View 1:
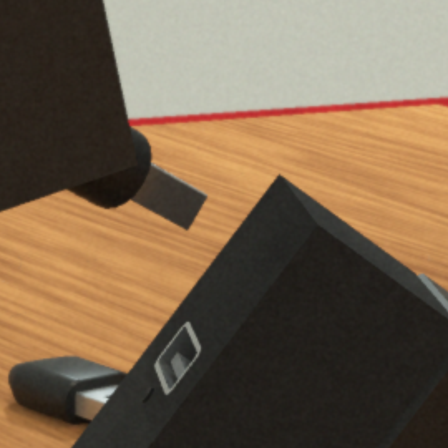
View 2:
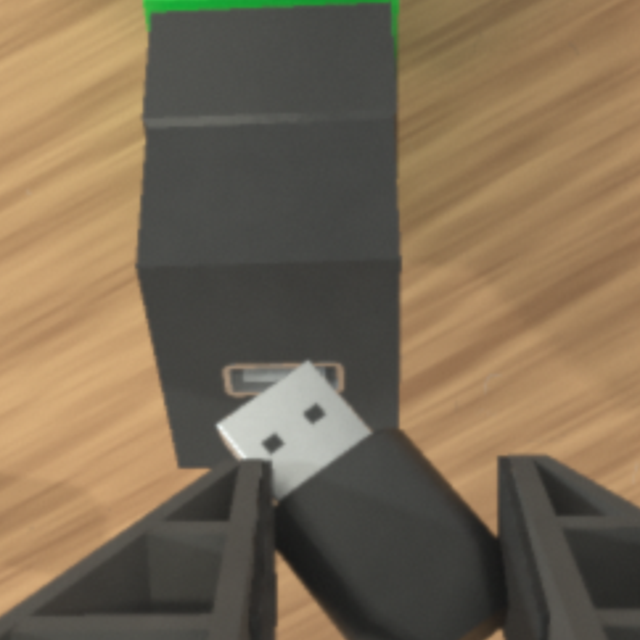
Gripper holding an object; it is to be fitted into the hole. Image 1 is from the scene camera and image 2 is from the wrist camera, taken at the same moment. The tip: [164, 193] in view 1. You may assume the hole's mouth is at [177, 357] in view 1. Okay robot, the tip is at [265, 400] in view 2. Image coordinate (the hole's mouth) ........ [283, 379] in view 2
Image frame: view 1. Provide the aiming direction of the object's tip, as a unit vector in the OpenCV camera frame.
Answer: [0.47, 0.29, 0.84]

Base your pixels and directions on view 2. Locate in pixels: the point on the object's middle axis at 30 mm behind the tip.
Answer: [443, 615]

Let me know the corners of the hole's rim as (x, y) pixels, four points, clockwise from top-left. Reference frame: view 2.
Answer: [228, 368], [337, 365], [338, 389], [231, 392]

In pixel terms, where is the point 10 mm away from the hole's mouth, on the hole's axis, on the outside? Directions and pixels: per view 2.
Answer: [283, 452]

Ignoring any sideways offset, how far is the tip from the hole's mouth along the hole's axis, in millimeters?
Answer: 12.0 mm

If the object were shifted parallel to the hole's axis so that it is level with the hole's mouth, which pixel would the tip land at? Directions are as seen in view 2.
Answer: [267, 309]

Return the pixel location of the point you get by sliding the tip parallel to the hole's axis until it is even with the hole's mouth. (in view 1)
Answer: [252, 255]

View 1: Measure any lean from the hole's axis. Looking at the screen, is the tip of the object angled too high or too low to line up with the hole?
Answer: Too high

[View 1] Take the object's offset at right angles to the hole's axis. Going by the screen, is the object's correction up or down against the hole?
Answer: The correction is down on the screen.

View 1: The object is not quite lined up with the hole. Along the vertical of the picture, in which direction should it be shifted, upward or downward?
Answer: Downward

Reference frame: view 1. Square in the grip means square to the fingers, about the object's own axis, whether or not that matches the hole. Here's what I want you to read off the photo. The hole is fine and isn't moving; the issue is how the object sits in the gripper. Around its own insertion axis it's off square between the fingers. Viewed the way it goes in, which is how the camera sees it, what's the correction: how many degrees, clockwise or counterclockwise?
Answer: 8 degrees clockwise

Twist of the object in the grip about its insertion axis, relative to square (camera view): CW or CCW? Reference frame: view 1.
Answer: CCW

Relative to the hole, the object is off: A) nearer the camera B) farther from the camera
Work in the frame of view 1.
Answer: A

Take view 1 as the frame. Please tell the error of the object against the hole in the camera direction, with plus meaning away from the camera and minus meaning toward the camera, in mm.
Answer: -0.6 mm

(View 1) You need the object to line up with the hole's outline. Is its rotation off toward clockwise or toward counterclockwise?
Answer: It's off toward counterclockwise.

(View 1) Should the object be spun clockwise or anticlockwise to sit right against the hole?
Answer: clockwise

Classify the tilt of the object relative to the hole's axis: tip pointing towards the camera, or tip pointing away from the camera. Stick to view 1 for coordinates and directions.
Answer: Away

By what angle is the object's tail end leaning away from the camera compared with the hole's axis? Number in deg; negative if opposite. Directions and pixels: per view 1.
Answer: -35

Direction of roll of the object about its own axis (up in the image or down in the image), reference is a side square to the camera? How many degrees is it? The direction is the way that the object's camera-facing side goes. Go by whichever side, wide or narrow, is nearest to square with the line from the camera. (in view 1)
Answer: Down, 1°
